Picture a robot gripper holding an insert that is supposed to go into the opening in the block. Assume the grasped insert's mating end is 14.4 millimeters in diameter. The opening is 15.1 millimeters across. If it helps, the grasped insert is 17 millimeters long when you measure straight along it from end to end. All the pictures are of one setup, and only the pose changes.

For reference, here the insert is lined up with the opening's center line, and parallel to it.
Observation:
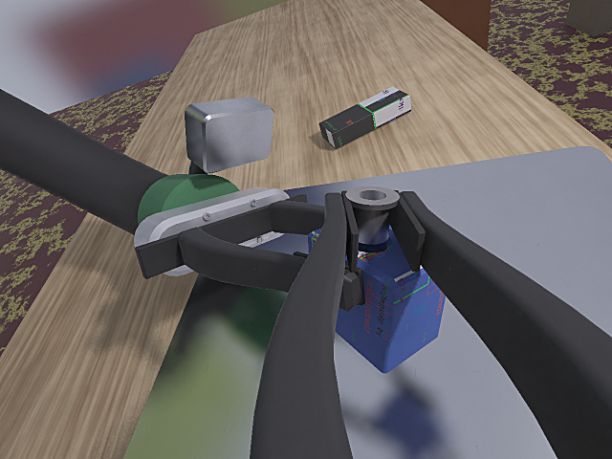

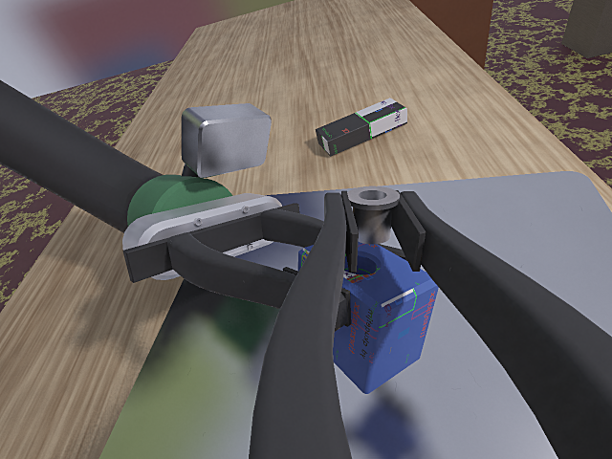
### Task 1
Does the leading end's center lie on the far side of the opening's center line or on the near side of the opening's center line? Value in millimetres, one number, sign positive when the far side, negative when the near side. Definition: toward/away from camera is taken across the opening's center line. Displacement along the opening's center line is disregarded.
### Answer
3

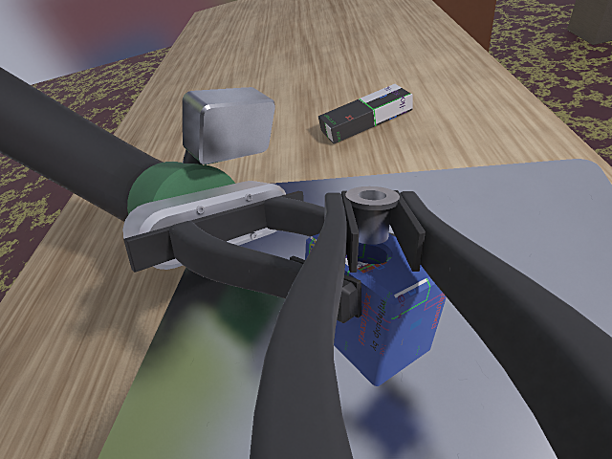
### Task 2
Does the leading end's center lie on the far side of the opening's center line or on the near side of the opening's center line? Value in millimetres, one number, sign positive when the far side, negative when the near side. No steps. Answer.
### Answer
5
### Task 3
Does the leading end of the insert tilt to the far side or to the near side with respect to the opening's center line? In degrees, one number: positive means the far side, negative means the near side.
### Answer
-1

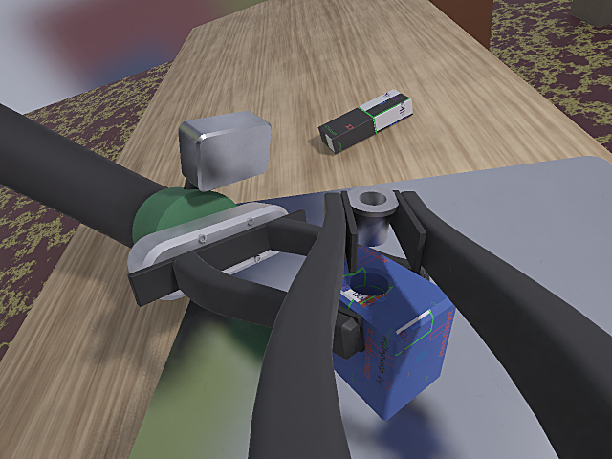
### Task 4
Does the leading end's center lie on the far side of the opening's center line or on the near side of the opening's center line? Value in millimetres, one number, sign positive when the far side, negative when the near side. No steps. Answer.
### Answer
13
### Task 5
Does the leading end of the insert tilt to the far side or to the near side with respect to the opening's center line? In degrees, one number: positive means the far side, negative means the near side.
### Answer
7

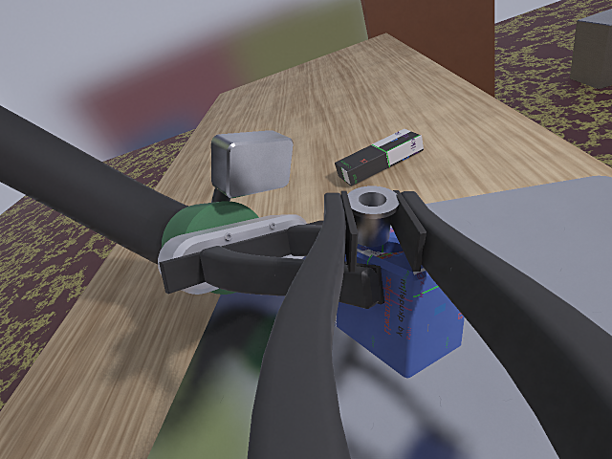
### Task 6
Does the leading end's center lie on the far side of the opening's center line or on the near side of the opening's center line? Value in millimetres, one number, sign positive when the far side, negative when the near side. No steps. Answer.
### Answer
-3
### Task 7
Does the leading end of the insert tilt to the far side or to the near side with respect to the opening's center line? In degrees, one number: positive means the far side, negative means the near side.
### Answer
18

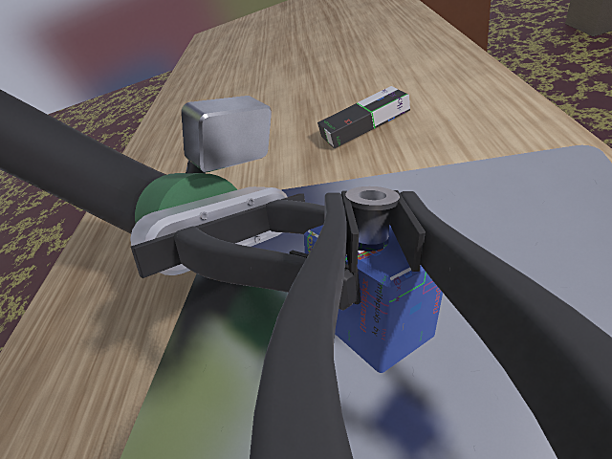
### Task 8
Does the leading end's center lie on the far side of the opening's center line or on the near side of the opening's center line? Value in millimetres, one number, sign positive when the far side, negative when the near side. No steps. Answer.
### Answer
1
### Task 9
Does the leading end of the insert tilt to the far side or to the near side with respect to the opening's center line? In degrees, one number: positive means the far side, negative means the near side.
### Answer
0

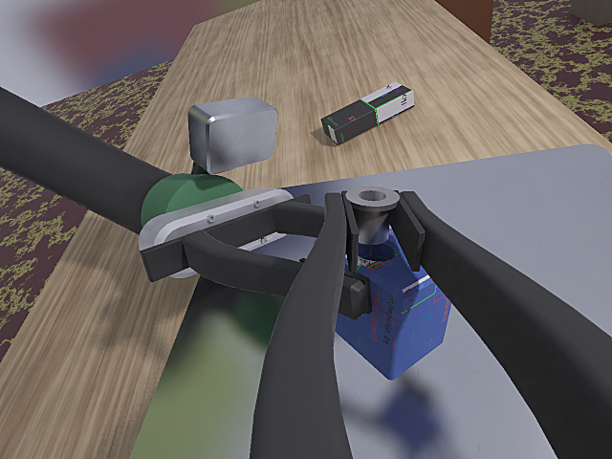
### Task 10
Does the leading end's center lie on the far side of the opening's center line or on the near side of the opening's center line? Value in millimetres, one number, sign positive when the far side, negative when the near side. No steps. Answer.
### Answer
1
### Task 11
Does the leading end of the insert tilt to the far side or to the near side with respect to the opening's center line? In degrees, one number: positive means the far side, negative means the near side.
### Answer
0

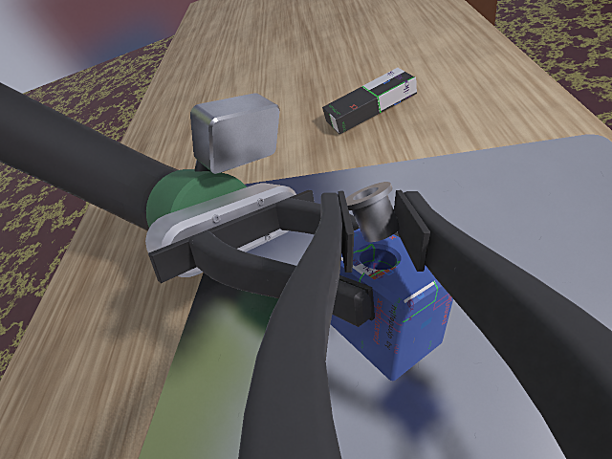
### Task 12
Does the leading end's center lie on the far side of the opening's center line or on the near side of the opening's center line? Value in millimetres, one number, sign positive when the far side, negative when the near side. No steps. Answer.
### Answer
-2
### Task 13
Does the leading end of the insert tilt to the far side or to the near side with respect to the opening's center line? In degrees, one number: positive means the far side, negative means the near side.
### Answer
-9
